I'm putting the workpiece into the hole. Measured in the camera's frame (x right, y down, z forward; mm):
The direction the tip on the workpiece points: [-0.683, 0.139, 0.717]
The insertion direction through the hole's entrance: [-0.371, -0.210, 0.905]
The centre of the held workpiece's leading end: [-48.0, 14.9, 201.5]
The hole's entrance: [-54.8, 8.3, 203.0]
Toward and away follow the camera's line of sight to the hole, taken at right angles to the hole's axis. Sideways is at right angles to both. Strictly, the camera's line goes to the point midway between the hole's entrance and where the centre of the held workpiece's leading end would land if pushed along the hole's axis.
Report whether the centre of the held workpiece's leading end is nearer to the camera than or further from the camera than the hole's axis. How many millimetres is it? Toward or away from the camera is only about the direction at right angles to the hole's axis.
8 mm further
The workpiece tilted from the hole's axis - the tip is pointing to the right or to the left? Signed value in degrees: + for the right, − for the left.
-28
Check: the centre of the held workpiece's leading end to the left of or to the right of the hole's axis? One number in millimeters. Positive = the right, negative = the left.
2
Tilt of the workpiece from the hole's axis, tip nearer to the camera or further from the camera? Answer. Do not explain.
further
